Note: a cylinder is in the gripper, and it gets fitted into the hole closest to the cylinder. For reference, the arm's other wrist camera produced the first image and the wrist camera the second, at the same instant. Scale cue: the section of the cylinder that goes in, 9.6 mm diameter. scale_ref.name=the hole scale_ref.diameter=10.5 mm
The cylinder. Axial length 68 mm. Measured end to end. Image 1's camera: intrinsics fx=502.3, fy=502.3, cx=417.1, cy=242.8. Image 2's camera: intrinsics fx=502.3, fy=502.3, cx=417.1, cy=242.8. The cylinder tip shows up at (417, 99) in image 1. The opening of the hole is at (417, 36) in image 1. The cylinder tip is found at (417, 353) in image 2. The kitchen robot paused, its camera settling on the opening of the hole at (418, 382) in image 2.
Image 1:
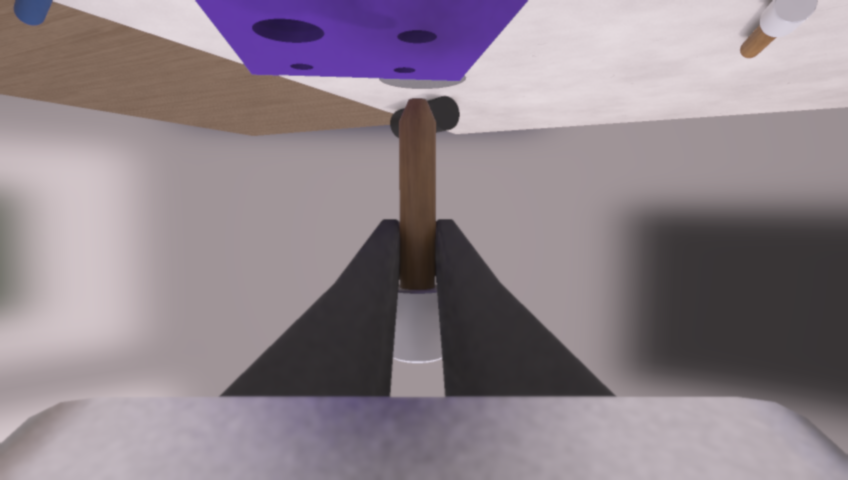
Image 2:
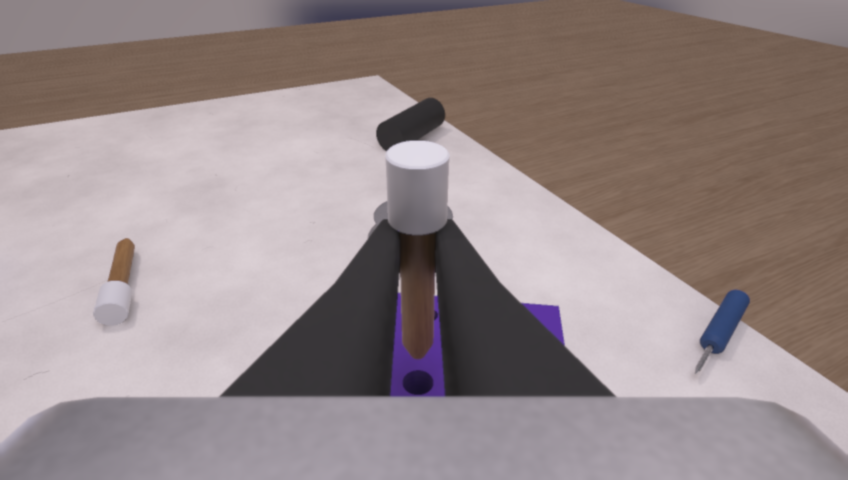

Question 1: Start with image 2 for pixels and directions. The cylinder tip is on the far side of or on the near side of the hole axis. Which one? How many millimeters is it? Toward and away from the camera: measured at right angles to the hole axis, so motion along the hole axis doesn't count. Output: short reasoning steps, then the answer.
Image 2: tip at (417, 353), hole at (418, 382)
Image 1: tip at (417, 99), hole at (417, 36)
Let g be the gap along the axis, d the offset away from image 2's camera, and s the offset to the right in image 2
s ≈ 0.0 mm
In image 2 it looks 8.5 mm out along the axis: 0.64 g + 0.77 d = 8.5
In image 1 it looks 15.1 mm out along the axis: 0.95 g + 0.31 d = 15.1
Solving: g = 16.9 mm, d = -3.0 mm
Answer: Near side, 3.0 mm
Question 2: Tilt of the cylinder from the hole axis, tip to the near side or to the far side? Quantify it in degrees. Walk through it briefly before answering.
If it were straight, the cylinder would be seen about 43° from end-on
It's seen about 43° from end-on
Its tail end leans 43 - 43 = 0°
Answer: 0 degrees
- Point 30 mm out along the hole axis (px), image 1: (417, 152)
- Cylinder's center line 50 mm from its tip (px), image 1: (417, 290)
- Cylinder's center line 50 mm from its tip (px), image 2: (417, 217)
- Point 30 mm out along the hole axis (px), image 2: (418, 316)
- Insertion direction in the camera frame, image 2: [0.00, 0.82, 0.57]
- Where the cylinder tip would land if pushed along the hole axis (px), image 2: (417, 389)
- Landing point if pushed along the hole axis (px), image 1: (417, 33)
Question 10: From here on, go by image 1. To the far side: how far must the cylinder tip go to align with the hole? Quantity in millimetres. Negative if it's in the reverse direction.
2.9
